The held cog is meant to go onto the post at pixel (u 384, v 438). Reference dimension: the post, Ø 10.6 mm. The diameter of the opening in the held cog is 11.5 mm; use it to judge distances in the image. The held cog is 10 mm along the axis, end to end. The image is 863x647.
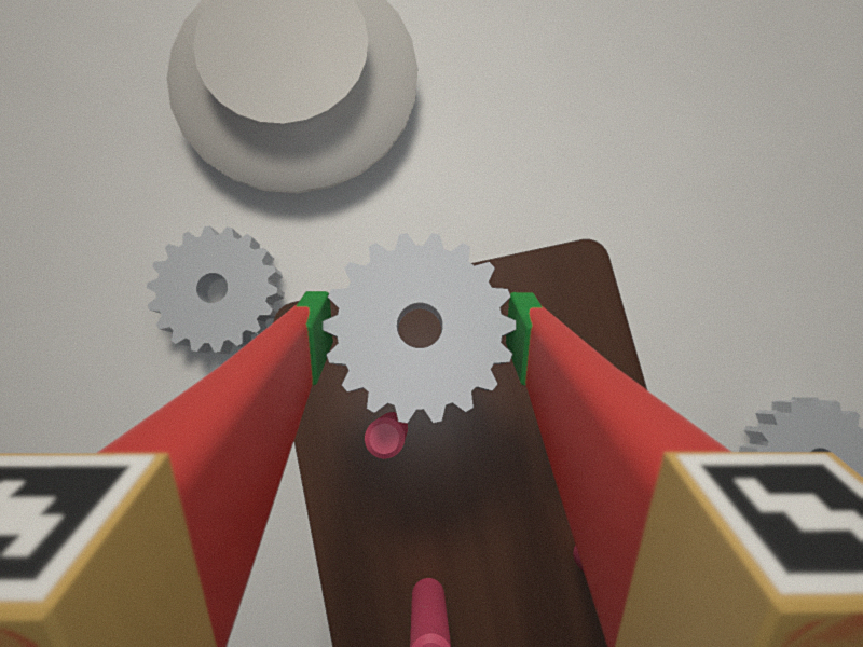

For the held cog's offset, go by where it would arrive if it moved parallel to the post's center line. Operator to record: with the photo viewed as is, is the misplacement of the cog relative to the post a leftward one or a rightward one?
Rightward

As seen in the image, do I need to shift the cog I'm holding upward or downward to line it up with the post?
downward

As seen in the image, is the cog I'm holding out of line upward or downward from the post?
upward
